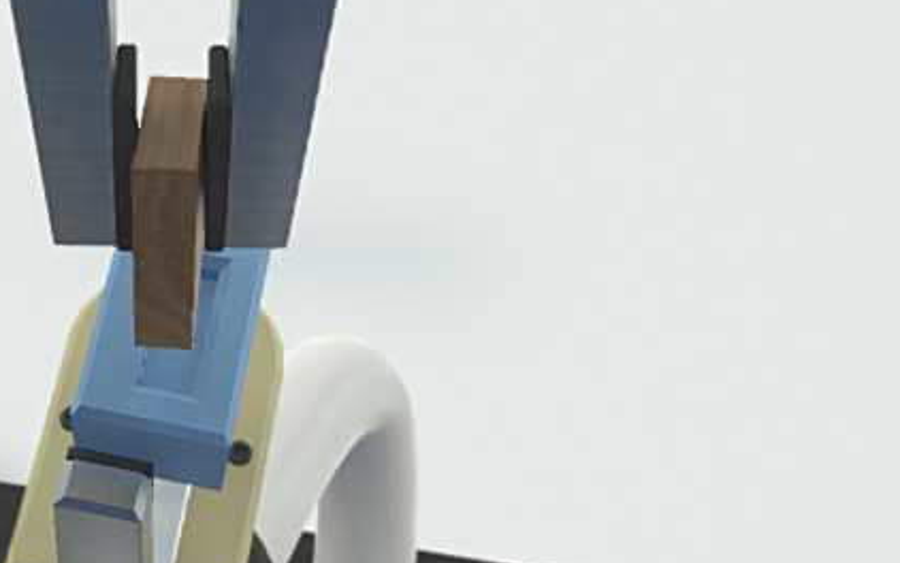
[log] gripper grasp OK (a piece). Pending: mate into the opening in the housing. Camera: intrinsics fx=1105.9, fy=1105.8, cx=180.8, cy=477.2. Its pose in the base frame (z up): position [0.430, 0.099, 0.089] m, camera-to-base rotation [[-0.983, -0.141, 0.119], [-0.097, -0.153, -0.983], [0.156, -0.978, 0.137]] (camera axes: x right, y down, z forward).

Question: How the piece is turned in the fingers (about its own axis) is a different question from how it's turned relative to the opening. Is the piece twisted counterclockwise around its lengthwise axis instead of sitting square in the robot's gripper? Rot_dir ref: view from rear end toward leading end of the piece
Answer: No

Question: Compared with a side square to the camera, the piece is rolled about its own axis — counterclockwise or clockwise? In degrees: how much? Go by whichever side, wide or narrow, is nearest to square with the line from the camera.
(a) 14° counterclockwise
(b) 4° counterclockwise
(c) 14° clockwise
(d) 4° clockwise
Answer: d

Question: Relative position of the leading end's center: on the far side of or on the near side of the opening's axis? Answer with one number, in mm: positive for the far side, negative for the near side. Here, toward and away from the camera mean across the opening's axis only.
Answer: -4.8

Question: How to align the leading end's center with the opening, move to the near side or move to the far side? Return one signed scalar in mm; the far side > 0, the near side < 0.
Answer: 4.8

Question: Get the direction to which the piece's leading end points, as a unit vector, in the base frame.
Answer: [0.01, -0.82, -0.57]

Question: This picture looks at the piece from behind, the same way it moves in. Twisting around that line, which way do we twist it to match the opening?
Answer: Clockwise.

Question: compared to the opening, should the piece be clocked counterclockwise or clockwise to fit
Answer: clockwise

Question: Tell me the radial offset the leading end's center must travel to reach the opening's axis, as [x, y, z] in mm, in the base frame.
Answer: [-0.7, -1.2, 4.8]

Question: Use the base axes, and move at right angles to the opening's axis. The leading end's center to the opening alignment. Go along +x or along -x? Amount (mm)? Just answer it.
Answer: -x, 0.7 mm

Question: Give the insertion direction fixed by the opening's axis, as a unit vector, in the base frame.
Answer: [0.10, -0.97, -0.23]

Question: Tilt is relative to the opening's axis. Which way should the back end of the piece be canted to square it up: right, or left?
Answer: It should be canted right.

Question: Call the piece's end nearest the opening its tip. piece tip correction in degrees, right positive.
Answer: -2

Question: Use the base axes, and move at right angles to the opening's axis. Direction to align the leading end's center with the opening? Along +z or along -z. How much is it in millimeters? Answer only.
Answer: +z, 4.8 mm

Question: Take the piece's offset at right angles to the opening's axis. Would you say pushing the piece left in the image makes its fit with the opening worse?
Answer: Yes

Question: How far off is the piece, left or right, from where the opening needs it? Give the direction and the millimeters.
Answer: 1.3 mm left

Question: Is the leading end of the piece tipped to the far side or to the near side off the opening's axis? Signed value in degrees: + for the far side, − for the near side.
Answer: -22
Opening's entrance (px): [179, 321]
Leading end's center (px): [170, 298]
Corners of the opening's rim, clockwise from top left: [167, 255], [220, 266], [192, 391], [137, 380]
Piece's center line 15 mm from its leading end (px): [171, 178]
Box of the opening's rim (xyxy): [137, 255, 220, 391]
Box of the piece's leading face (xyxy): [134, 250, 202, 351]
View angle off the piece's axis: 52°
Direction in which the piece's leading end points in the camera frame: [-0.02, 0.68, 0.73]
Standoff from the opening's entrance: 13.7 mm
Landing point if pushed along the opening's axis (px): [166, 356]
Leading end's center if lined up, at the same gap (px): [184, 261]
